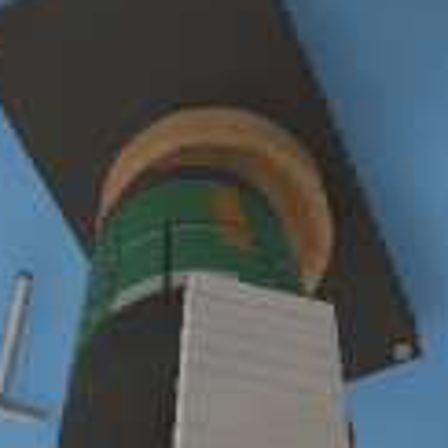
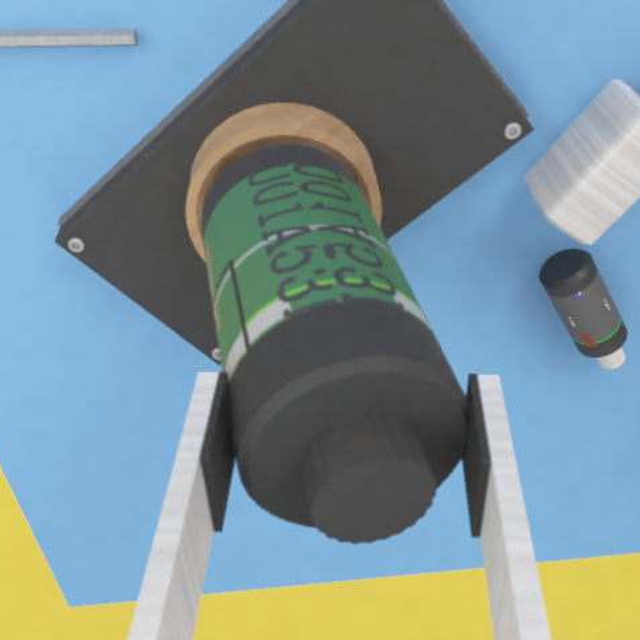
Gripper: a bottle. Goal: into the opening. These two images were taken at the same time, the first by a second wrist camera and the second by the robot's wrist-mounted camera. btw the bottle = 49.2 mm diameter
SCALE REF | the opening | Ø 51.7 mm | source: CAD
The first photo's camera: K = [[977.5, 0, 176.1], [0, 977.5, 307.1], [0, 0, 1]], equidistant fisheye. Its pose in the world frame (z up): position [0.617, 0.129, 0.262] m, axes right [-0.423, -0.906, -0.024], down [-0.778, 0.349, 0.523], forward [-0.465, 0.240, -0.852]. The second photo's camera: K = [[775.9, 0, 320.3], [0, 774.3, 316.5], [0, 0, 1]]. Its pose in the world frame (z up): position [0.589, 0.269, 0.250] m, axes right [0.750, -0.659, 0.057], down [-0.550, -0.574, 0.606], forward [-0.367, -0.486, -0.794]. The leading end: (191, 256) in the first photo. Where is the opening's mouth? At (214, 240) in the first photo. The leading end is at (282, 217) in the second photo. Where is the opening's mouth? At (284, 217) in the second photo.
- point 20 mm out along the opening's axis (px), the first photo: (215, 278)
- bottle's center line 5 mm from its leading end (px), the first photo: (191, 263)
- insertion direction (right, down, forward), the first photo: [0.02, -0.52, 0.85]
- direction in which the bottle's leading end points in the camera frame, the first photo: [-0.01, -0.40, 0.92]
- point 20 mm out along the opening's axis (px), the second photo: (285, 251)
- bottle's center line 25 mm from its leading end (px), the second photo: (296, 261)
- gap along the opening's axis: 10.6 mm
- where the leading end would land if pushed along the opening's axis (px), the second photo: (281, 200)
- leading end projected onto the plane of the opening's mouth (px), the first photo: (191, 236)

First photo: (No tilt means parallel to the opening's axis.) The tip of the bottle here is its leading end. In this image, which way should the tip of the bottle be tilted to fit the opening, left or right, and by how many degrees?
Right, 2 degrees

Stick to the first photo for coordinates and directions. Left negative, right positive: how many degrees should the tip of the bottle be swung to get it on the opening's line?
2°

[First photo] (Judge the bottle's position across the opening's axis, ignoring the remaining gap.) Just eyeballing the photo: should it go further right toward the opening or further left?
It should go further right.

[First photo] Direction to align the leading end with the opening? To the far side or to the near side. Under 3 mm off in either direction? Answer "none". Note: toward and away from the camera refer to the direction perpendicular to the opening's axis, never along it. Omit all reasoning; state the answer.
none

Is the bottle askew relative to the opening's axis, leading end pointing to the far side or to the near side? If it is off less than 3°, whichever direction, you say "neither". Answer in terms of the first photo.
far side

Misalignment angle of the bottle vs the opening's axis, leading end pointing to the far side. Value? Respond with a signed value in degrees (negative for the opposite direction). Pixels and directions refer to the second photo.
0
